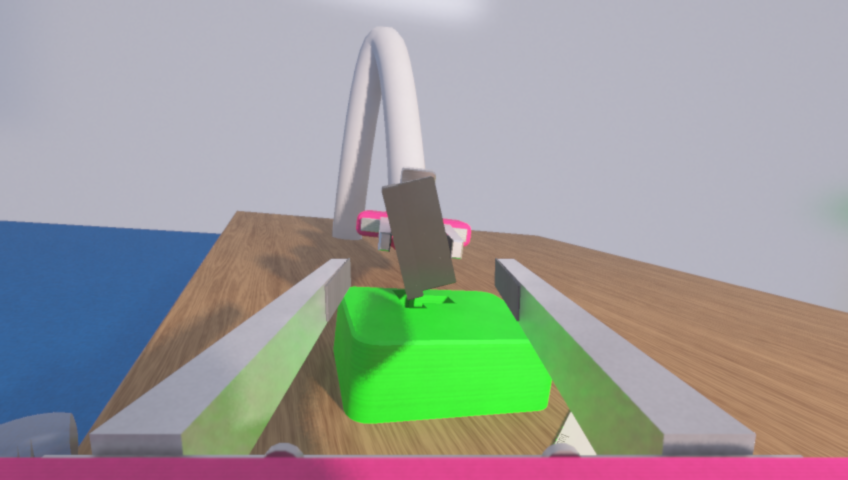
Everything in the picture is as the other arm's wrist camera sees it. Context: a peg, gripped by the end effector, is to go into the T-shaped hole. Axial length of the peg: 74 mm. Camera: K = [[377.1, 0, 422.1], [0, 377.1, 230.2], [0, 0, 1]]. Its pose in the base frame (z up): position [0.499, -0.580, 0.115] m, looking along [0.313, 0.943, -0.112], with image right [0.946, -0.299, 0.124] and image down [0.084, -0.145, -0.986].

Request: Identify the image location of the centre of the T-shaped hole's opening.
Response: (425,299)

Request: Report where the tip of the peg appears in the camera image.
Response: (430,286)

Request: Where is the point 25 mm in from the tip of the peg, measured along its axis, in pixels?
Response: (422,252)

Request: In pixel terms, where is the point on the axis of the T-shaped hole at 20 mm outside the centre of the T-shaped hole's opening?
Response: (429,270)

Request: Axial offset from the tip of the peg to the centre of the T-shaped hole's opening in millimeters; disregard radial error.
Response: 7 mm

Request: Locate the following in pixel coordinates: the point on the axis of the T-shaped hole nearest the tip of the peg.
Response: (427,289)

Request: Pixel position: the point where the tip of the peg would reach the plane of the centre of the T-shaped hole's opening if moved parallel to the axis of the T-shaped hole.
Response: (429,295)

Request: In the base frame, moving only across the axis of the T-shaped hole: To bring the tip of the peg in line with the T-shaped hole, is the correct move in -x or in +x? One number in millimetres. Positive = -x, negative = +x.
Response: 5

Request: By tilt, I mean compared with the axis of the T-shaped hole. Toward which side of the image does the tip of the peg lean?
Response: Right

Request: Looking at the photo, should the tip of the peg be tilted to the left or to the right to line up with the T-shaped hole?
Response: To the left.

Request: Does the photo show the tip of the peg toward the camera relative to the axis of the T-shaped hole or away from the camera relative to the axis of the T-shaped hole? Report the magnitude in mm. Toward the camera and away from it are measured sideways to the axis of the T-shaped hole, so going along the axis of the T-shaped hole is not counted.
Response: Unclear from this view: somewhere between 3 mm away and 13 mm away. I'd look again from closer, or from another side.

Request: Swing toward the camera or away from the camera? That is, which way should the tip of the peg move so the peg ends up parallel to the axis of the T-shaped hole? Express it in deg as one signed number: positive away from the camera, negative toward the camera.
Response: -5

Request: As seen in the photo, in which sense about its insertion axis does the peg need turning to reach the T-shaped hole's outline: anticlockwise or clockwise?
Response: anticlockwise

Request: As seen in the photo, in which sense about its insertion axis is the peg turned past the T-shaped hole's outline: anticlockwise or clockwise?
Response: clockwise

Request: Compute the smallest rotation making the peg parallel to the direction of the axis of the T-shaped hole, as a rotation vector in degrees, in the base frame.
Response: [2, 20, 0]

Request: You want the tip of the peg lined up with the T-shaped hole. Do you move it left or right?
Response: Left

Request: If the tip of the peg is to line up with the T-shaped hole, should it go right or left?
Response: Left

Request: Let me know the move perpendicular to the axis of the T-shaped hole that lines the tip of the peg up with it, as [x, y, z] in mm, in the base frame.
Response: [-5.2, -7.6, 0.0]

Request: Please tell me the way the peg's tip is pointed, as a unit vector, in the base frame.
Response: [0.34, -0.04, -0.94]
